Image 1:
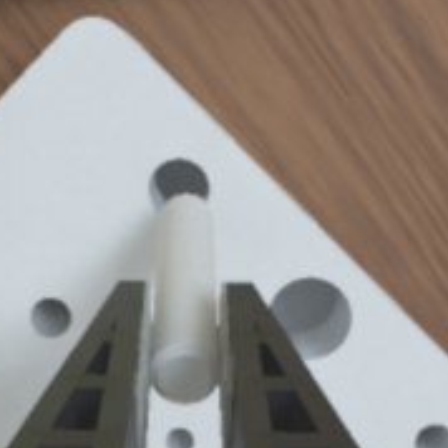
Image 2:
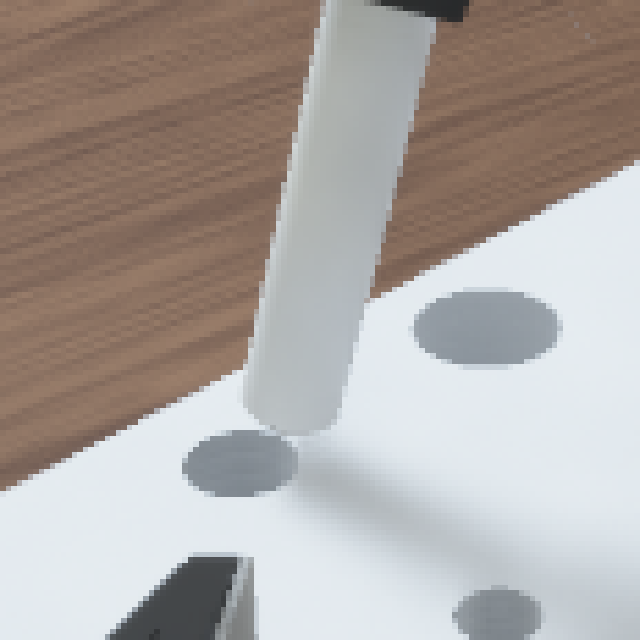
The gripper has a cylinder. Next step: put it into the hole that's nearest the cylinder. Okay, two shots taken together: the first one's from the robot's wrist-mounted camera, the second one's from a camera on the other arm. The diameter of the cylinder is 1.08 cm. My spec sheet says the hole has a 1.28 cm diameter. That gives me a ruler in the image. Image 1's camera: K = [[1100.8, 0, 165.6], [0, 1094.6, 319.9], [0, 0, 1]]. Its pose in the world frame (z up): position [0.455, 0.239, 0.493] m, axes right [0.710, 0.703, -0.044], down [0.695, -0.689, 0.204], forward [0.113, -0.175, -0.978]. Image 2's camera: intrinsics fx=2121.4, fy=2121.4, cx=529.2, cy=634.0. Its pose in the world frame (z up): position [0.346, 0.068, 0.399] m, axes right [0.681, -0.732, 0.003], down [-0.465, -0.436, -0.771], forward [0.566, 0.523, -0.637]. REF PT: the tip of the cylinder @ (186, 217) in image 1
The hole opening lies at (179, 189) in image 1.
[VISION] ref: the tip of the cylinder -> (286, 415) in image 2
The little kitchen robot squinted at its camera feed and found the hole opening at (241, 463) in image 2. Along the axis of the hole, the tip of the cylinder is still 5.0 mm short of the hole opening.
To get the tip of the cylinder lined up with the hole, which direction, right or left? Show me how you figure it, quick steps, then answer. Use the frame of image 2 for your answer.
Tip at (286, 415), hole at (241, 463)
Gap along the axis ≈ 5.0 mm
Pushed straight in, it lands at (290, 454)
Its miss has a component of 49.4 px right
Scale that way ≈ 9.24 px/mm
Offset = 49.4 / 9.24 = 5.3 mm
Answer: left

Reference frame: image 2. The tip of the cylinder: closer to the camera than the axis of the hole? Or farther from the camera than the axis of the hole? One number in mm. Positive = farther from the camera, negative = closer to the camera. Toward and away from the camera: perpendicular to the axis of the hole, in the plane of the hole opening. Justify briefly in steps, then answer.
Tip at (286, 415), hole at (241, 463)
Gap along the axis ≈ 5.0 mm
Pushed straight in, it lands at (290, 454)
Its miss has a component of 5.2 px farther from the camera
Scale that way ≈ 5.23 px/mm
Offset = 5.2 / 5.23 = 1.0 mm
Answer: +1.0

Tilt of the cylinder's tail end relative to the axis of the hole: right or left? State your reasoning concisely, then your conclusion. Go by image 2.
Tip at (286, 415)
30 mm back along its center line: (344, 167)
If it were straight, that would be at (265, 161)
The difference has a component of 78.5 px right
At about 10.12 px/mm, that's 78.5 / 10.12 = 7.8 mm
Its tail end leans asin(7.8 / 30) = 15° that way, so its tip points left
Answer: right
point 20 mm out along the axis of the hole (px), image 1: (175, 198)
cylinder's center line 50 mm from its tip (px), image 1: (185, 329)
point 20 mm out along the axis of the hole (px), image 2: (225, 303)
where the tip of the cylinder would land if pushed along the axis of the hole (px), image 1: (186, 214)
